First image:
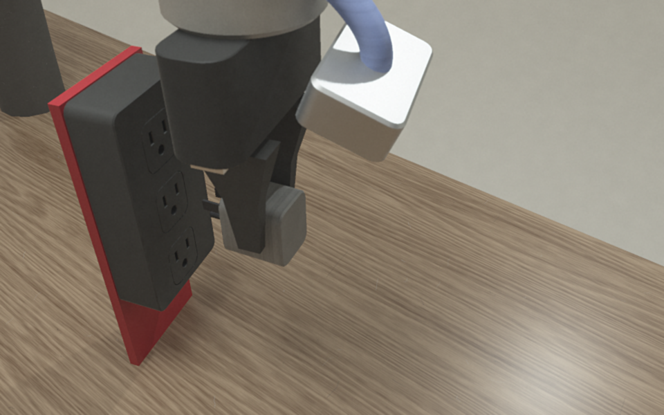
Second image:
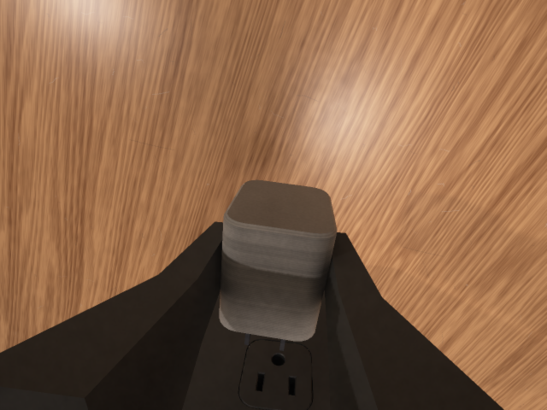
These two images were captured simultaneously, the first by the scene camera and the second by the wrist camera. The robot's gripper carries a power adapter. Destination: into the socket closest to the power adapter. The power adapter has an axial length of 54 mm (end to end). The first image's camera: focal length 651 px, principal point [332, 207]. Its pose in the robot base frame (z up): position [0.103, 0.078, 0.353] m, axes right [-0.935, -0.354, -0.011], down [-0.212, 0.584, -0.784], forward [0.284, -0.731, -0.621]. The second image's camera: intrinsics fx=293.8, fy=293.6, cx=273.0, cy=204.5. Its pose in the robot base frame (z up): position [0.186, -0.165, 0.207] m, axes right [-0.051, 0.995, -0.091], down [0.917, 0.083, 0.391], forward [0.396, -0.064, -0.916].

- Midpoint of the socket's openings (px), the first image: [172, 202]
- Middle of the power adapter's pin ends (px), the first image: [210, 204]
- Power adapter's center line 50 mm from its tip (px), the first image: [288, 227]
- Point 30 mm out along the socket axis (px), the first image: [218, 213]
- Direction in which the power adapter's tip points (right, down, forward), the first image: [-0.91, -0.25, 0.32]
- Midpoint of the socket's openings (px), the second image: [277, 371]
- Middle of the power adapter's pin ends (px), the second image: [266, 330]
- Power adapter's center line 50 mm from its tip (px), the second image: [282, 213]
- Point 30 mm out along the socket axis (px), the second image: [281, 315]
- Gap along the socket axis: 22 mm
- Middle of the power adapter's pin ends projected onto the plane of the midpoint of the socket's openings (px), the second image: [264, 369]
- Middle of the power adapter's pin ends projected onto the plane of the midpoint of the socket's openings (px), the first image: [177, 197]

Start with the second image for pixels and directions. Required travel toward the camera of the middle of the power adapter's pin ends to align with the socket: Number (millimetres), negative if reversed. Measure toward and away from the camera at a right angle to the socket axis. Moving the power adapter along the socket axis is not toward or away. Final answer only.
0

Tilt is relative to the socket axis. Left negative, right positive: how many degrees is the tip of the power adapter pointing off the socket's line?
-3.3°

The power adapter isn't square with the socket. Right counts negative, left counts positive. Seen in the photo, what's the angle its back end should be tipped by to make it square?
3.3°

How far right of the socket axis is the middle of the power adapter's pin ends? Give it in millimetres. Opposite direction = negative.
-5

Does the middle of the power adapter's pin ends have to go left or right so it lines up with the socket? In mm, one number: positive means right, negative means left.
+5

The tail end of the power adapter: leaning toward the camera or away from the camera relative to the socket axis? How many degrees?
0.0°

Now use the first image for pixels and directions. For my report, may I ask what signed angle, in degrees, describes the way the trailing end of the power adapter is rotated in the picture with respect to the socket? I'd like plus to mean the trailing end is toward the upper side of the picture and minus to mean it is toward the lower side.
-2.3°

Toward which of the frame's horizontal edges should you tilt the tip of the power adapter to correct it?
Toward the bottom edge
